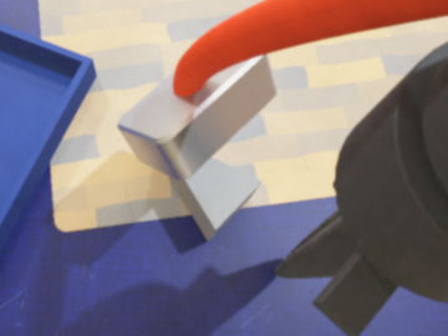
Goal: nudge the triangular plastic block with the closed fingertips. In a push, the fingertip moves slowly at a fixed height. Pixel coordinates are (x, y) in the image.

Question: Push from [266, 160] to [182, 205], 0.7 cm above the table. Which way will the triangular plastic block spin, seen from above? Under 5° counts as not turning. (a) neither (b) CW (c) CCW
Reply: b
